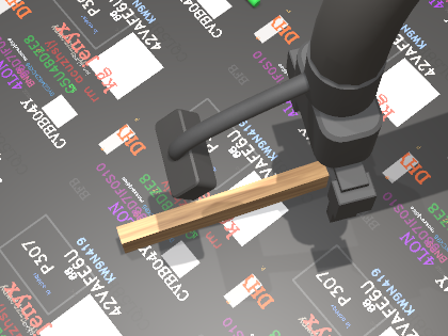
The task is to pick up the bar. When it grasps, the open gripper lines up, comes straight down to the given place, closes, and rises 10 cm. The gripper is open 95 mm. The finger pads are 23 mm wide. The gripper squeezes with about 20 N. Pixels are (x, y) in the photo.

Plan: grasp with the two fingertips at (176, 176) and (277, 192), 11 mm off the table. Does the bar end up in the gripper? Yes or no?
No
